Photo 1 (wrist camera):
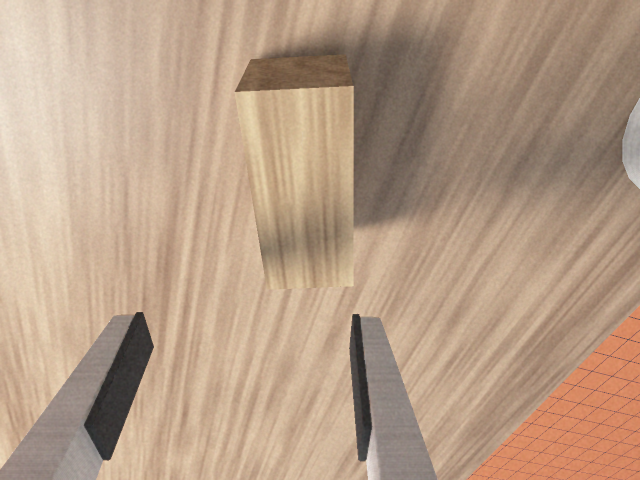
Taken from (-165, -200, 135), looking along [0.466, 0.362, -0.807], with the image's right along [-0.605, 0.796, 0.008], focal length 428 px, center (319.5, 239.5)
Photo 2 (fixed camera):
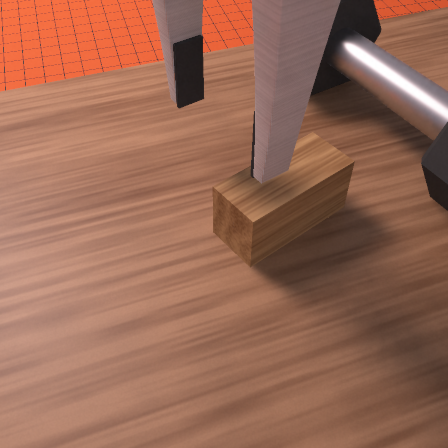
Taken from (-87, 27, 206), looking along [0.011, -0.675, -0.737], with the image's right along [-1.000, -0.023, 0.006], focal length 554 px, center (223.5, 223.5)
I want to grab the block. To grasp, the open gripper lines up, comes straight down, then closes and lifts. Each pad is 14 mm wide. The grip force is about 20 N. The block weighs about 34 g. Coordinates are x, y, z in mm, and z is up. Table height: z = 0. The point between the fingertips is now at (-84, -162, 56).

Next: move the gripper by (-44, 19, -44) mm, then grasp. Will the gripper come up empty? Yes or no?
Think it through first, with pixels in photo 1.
Open fingertips: (306, 172) and (474, 174)
Their height above the table: 12 mm
Way in: a finger hits the block at (300, 221).
Answer: Yes
